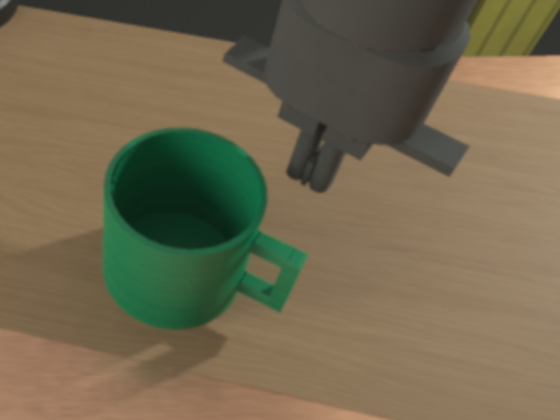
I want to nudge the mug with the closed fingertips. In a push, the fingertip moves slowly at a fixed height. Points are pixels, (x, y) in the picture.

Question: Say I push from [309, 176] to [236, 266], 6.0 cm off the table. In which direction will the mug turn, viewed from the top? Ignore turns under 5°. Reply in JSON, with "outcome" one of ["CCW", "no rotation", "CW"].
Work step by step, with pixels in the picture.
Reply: In the picture, it goes mostly down.
The center of mass is at [185, 242]. Projected to the push's height, it's at [191, 212].
The push's line passes right of the center of mass.
Pushing down, right of the center of mass, turns it clockwise.
Answer: {"outcome": "CW"}
